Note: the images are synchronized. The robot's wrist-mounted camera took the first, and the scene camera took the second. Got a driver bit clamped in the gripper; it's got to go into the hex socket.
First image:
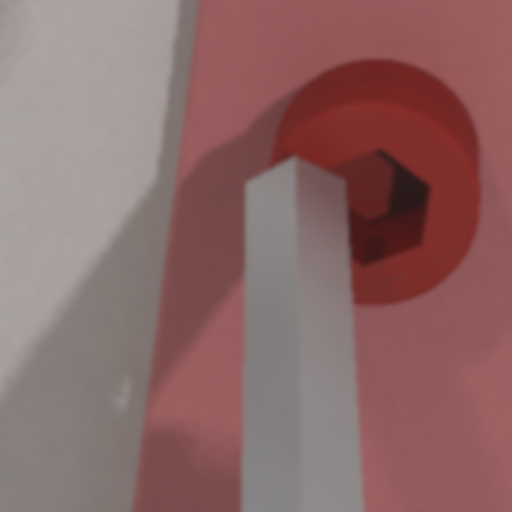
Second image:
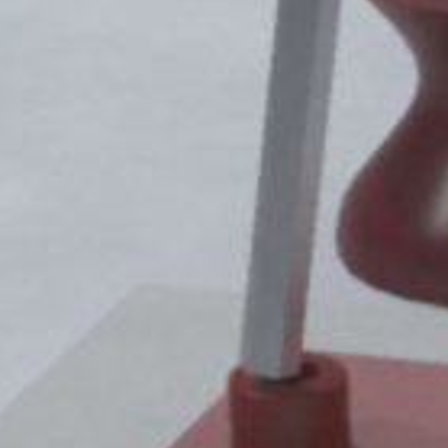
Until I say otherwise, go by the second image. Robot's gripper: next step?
Tilt the driver bit's tail end 8° left and 2° toward the camera, pivoting on its tip. Turn it 9° clockwise, as seen from its tail end. Move the driver bit 2 mm right and 4 mm away from the camera. Then push it straight in.
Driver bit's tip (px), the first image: [296, 203]
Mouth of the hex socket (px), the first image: [371, 208]
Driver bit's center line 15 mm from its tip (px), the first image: [299, 352]
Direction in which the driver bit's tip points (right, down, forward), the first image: [-0.07, -0.41, 0.91]
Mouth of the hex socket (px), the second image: [287, 372]
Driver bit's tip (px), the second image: [268, 370]
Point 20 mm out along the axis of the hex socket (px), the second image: [278, 179]
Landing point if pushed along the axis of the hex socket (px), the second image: [269, 387]
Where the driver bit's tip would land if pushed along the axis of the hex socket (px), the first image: [298, 191]
